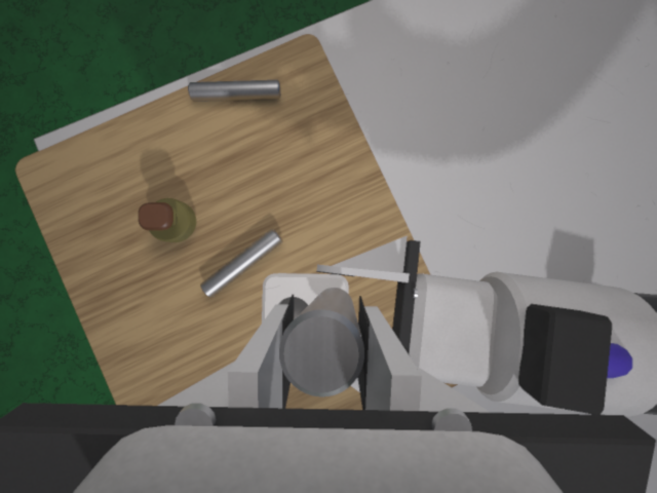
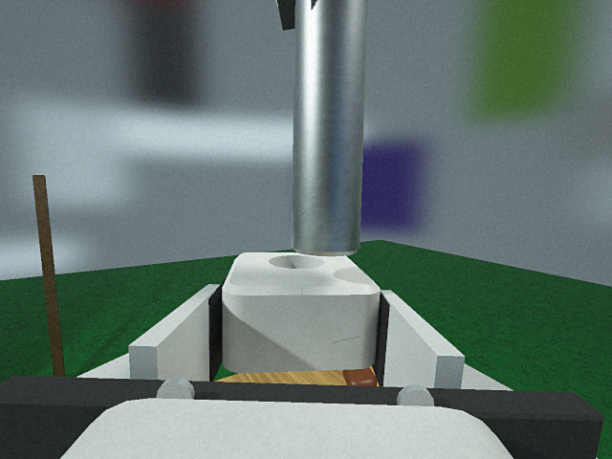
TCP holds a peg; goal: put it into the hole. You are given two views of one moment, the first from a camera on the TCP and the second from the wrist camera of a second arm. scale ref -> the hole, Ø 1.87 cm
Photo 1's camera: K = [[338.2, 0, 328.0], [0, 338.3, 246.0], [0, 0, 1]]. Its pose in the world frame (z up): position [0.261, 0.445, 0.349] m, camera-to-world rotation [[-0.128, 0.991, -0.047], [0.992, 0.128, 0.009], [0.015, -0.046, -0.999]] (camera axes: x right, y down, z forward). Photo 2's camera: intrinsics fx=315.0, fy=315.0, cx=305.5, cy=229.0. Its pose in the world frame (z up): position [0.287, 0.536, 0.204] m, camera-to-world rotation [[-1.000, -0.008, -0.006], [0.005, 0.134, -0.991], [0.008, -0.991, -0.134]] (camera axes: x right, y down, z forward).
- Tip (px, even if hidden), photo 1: (334, 306)
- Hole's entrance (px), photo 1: (292, 315)
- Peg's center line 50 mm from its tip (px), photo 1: (329, 323)
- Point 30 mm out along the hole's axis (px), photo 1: (286, 325)
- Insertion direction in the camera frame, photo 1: [-0.02, 0.07, 1.00]
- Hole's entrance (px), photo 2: (296, 261)
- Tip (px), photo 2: (325, 251)
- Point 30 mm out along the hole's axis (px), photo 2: (299, 169)
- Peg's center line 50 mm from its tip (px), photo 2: (329, 57)
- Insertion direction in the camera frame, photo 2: [-0.04, 0.99, 0.14]
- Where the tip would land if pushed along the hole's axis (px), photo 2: (323, 279)
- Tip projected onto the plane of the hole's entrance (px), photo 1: (333, 304)
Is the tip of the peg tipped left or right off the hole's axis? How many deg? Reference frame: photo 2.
Right, 0.9°
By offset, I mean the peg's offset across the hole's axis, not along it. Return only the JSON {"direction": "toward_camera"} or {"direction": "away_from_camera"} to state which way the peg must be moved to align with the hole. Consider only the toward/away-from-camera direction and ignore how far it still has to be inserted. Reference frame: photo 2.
{"direction": "away_from_camera"}
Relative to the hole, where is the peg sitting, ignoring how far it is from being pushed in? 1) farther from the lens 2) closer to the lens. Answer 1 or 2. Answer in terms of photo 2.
2
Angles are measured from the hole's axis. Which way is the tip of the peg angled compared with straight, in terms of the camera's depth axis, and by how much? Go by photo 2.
Toward the camera, 3.7°
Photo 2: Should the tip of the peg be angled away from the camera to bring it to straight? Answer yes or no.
yes
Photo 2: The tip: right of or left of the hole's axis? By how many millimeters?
Right, 8 mm
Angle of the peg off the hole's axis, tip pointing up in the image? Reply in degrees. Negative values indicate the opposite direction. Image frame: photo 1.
0.3
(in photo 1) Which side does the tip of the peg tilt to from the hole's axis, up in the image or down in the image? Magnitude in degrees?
Up, 0.3°
